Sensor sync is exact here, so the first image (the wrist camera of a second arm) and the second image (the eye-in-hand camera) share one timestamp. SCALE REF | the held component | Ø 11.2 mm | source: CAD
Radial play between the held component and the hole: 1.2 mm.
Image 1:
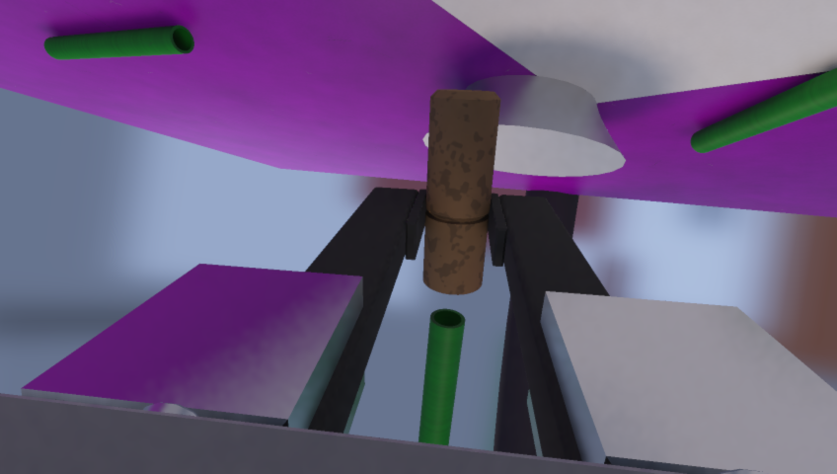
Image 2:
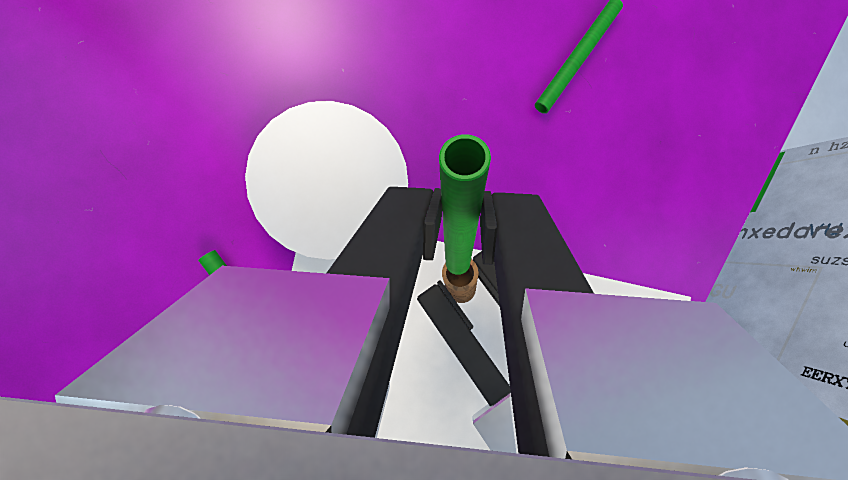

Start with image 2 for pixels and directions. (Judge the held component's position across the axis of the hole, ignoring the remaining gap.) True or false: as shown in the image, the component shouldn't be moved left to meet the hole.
True
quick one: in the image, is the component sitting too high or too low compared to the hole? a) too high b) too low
a
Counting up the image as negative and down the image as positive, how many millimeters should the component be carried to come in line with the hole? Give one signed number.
+2 mm
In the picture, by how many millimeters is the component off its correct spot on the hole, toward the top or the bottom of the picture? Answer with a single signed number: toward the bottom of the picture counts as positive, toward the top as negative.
-2 mm
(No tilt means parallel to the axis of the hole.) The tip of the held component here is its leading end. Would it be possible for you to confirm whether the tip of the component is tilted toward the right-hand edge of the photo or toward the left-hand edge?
It is tilted toward the left-hand edge.
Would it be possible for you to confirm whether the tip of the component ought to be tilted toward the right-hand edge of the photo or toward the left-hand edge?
It ought to be tilted toward the right-hand edge.
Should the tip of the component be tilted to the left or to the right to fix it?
The tip should be tilted to the right.
